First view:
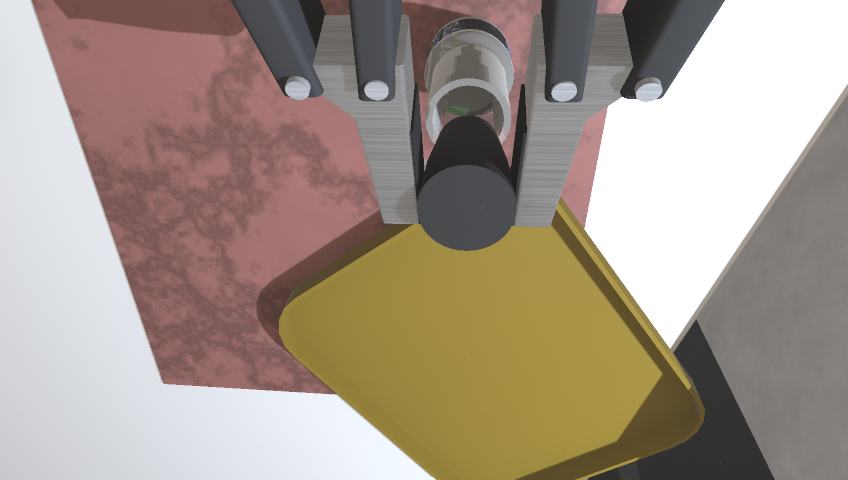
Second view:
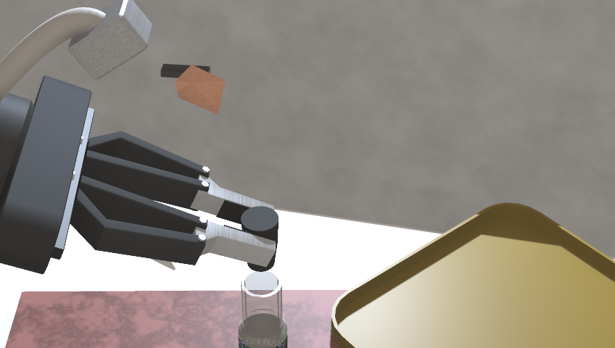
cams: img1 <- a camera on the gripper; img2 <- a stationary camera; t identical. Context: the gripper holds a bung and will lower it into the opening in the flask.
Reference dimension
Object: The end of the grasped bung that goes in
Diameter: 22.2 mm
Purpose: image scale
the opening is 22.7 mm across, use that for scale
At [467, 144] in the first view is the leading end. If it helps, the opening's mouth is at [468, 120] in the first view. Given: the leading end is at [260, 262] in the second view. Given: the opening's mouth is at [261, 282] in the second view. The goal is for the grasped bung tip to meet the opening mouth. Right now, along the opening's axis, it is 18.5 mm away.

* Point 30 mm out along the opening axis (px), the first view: [467, 161]
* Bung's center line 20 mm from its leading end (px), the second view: [260, 239]
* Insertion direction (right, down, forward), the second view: [-0.01, 0.78, 0.62]
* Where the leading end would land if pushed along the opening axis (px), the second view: [261, 282]
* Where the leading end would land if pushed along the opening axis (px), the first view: [468, 120]
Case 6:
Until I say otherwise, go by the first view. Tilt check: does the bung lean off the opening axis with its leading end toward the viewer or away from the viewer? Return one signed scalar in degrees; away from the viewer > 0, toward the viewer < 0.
0
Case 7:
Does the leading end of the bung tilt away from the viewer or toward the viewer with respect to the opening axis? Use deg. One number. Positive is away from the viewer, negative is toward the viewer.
0
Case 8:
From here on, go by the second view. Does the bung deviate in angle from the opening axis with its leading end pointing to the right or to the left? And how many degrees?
0°
